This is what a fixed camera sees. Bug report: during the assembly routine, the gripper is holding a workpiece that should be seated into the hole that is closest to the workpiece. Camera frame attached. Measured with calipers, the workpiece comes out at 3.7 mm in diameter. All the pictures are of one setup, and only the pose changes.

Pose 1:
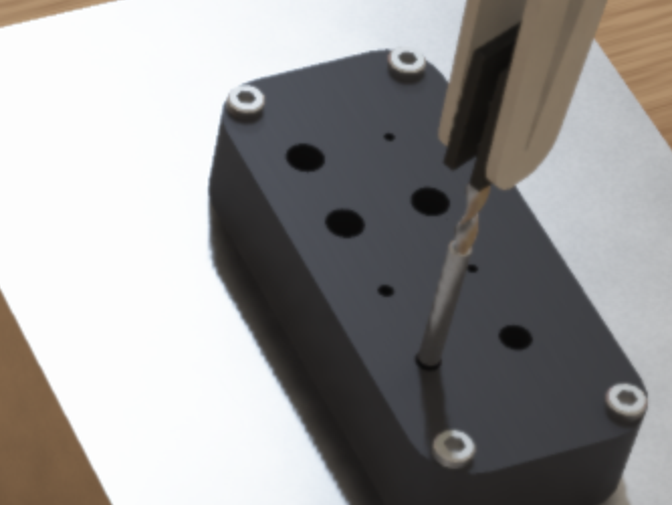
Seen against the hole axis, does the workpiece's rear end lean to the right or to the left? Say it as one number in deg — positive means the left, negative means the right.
0

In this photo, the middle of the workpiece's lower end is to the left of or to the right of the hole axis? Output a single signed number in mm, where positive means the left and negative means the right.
0.0

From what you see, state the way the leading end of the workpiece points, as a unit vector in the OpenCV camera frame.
[-0.02, 0.58, 0.81]

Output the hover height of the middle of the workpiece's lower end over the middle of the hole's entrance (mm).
0.6 mm

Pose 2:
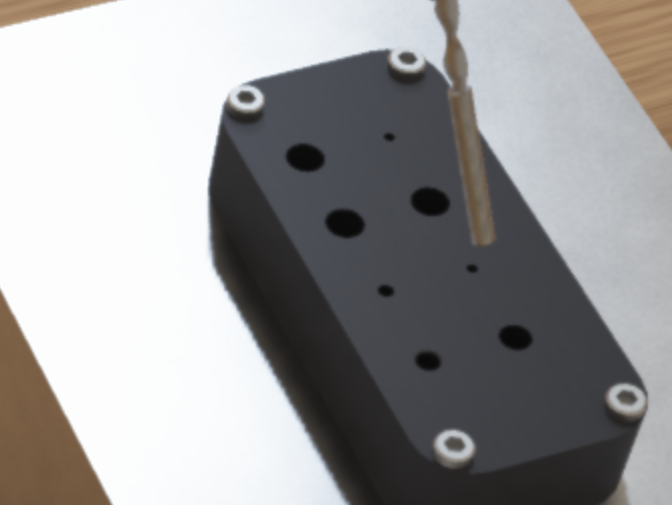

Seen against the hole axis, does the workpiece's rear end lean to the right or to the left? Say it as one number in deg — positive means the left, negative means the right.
22

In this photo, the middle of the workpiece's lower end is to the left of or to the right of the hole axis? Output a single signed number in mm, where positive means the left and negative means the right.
-3.2

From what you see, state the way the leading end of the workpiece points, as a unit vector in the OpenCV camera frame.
[0.25, 0.80, 0.54]

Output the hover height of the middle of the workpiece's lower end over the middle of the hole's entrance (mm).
30.4 mm

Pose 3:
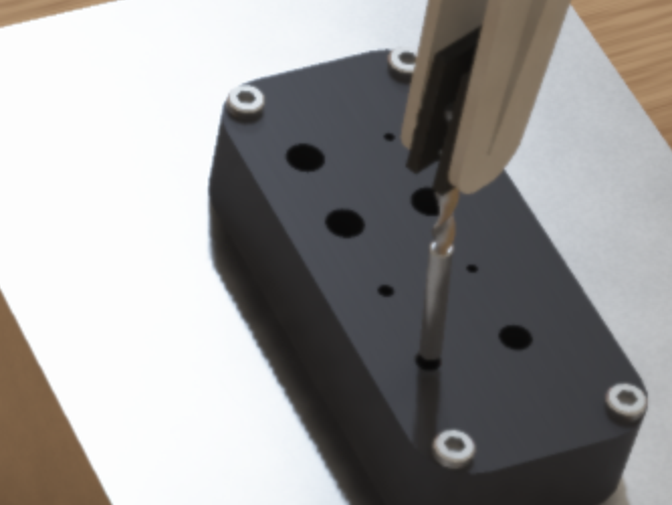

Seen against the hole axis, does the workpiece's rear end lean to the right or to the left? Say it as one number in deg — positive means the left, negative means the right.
6

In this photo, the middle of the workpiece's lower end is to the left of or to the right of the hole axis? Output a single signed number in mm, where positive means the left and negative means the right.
0.0

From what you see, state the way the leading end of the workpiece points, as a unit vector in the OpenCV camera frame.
[0.11, 0.54, 0.84]

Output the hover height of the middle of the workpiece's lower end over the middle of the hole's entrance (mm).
2.1 mm

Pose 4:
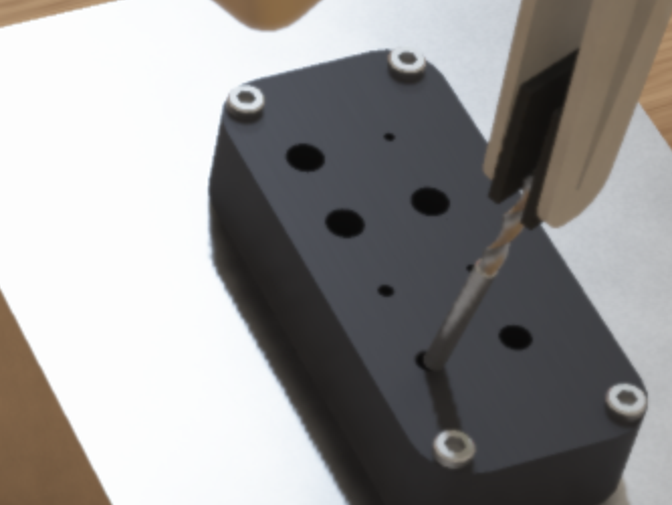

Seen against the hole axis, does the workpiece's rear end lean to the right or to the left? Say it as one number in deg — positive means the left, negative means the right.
-8

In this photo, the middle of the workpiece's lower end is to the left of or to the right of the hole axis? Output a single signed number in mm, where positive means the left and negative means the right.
-0.9

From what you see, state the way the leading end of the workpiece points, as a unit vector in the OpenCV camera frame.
[-0.14, 0.49, 0.86]

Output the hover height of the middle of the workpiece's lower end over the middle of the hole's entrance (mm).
0.4 mm

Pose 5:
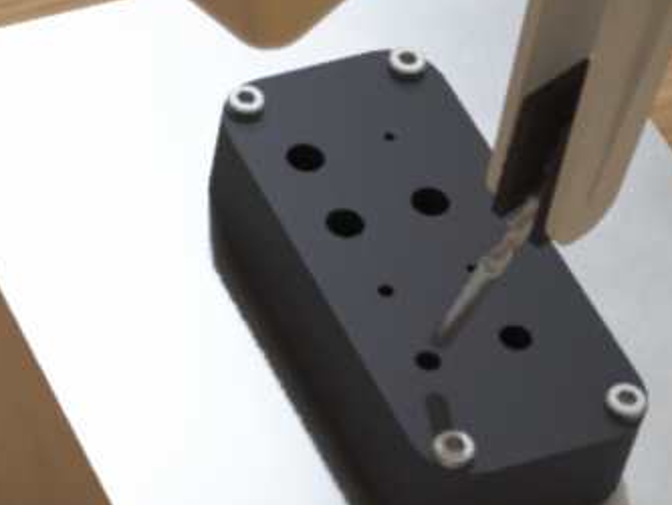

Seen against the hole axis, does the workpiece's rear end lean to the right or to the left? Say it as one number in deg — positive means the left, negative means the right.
-9

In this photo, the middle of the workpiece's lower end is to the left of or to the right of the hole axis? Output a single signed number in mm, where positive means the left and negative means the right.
-0.9

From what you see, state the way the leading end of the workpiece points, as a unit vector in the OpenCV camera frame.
[-0.11, 0.35, 0.93]

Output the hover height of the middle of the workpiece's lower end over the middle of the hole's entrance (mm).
7.0 mm

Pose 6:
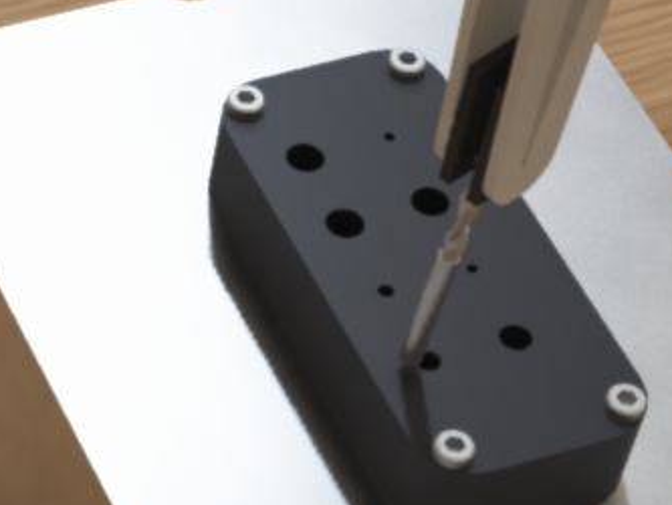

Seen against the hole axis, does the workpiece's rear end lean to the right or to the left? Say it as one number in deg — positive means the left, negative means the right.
-3

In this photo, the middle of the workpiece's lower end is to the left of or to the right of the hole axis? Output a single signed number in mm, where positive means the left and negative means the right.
2.9

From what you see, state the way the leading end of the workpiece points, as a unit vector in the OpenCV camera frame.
[-0.07, 0.54, 0.84]

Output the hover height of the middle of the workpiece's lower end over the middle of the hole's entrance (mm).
1.5 mm

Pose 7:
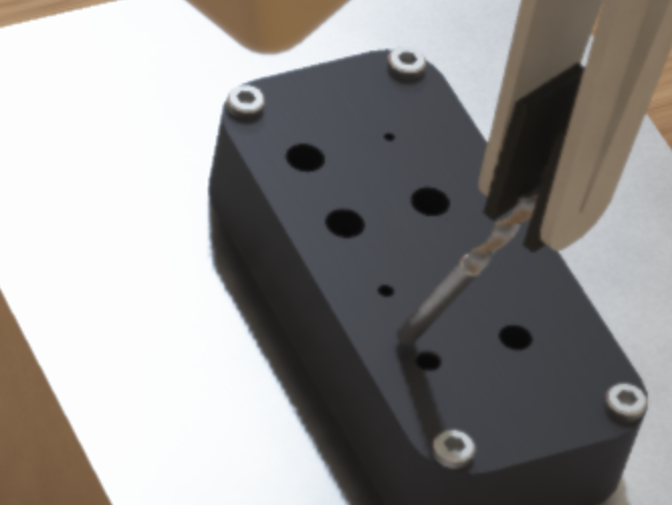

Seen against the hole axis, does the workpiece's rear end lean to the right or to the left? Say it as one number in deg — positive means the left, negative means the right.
-15

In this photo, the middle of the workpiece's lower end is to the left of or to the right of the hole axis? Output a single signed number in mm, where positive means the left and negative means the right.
4.6

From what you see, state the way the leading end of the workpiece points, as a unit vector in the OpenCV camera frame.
[-0.20, 0.34, 0.92]

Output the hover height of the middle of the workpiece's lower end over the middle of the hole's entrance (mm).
1.2 mm

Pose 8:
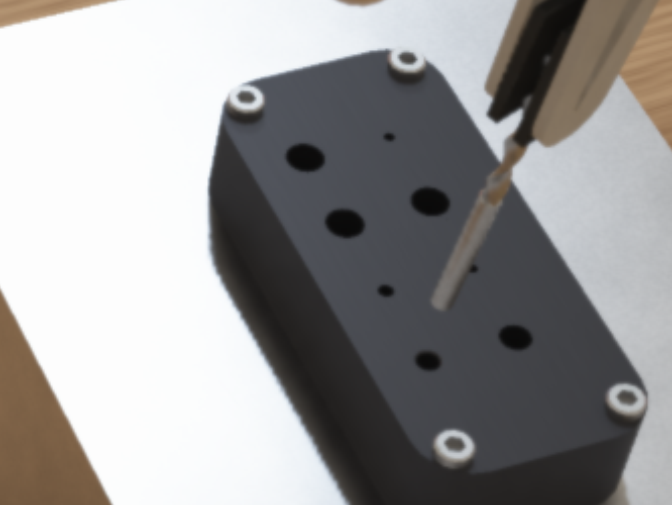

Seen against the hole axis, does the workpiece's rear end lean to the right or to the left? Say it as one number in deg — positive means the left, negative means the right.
-6

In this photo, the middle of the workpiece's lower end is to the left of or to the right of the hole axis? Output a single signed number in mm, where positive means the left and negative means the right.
0.5

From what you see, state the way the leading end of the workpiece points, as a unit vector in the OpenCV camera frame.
[-0.10, 0.51, 0.85]

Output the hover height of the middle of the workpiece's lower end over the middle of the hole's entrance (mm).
19.5 mm
